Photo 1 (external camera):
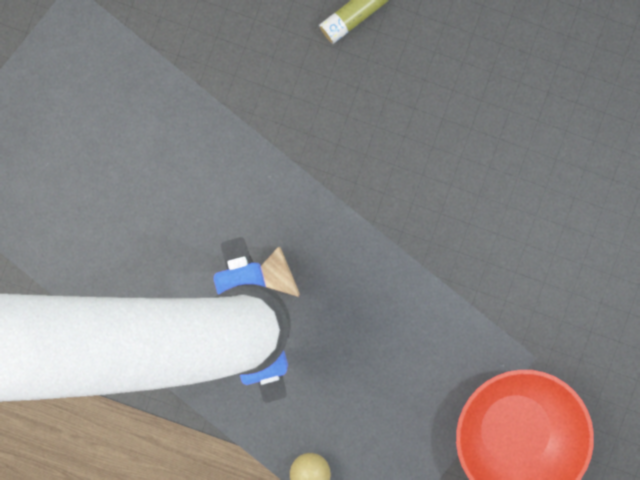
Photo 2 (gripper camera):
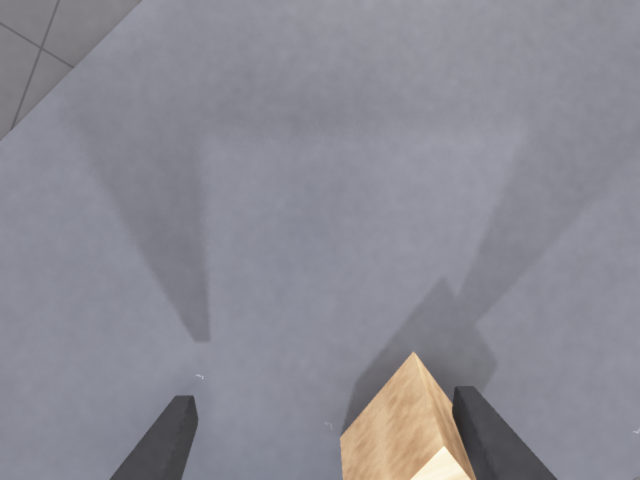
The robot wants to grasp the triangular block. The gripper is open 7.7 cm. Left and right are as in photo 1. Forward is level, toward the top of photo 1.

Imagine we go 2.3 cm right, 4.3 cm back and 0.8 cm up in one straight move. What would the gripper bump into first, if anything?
The triangular block
